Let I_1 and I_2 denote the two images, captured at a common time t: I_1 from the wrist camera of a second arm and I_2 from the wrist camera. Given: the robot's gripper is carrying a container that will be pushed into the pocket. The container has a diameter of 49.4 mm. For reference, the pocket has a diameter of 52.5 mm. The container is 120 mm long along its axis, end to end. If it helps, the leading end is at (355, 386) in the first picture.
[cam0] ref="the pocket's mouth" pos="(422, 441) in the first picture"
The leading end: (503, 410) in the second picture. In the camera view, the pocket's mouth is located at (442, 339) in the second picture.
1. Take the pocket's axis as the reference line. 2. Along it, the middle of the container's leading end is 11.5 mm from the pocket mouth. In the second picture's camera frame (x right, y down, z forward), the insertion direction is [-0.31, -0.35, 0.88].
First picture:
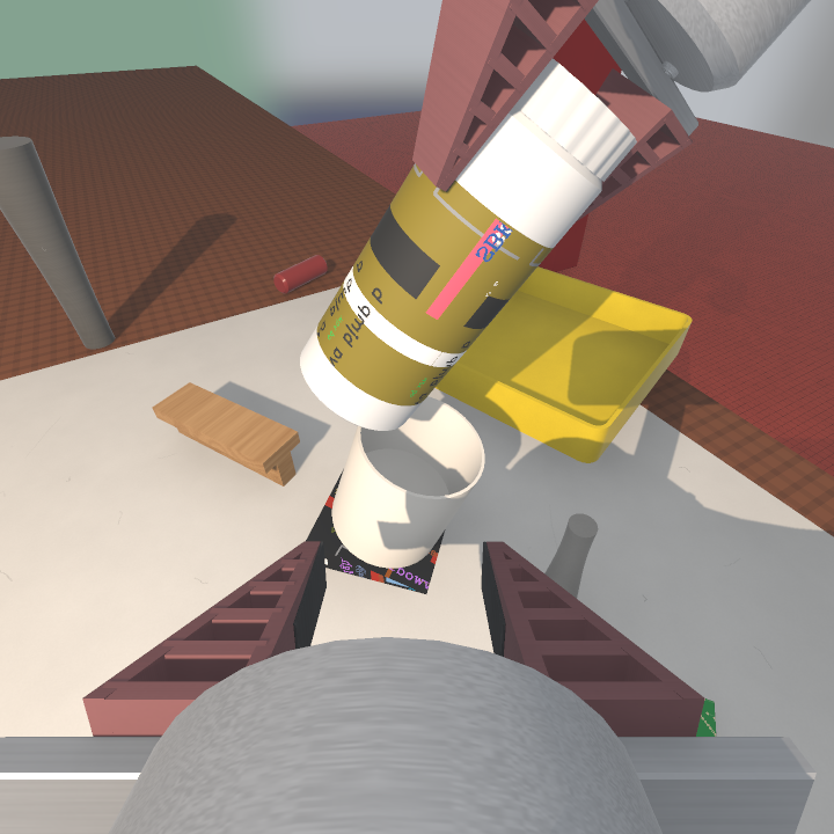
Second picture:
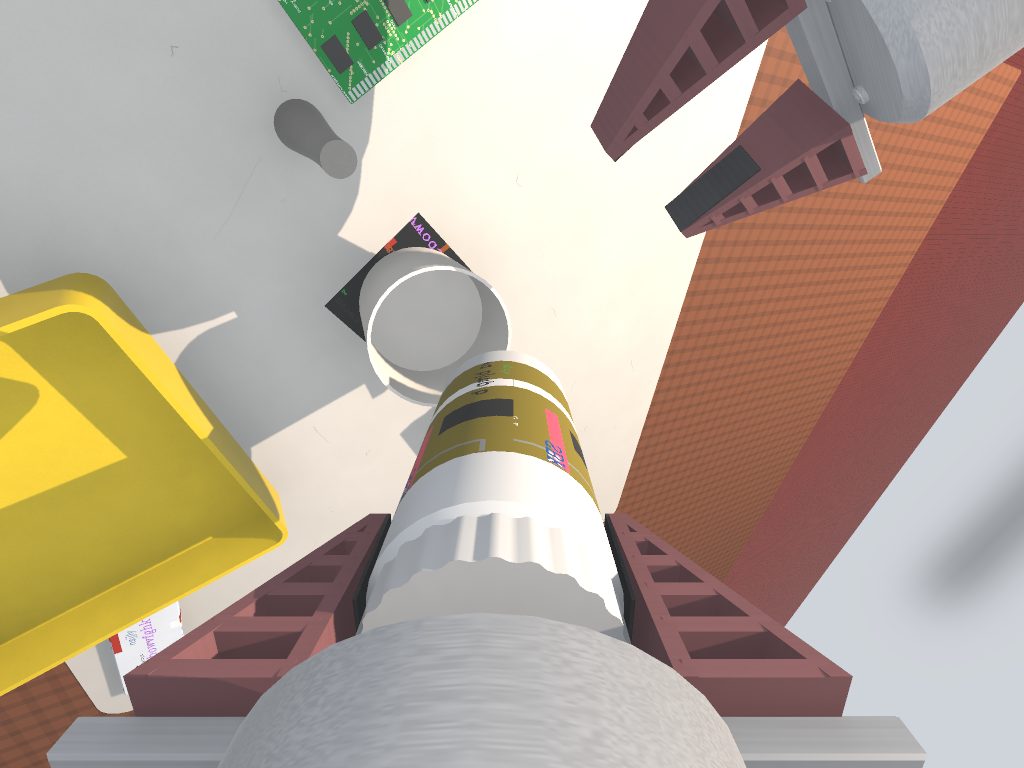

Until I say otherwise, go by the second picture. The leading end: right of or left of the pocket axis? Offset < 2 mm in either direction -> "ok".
Right
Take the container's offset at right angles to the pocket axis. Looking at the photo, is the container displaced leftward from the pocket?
No
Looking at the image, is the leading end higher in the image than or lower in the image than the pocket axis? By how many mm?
27.2 mm lower
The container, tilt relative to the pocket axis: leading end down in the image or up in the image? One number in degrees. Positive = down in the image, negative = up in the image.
3
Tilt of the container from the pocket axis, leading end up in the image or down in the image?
Down
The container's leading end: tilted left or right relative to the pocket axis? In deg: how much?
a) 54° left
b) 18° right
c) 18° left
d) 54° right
b
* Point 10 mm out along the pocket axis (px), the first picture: (430, 426)
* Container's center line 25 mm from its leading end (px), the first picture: (387, 340)
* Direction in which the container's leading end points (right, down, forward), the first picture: [-0.56, 0.65, 0.52]
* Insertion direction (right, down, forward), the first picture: [-0.29, 0.65, 0.70]
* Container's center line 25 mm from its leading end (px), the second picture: (502, 437)
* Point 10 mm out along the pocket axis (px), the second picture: (447, 347)
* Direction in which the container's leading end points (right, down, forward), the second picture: [0.00, -0.32, 0.95]
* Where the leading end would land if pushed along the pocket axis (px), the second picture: (495, 399)
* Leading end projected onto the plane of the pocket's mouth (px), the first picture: (349, 405)
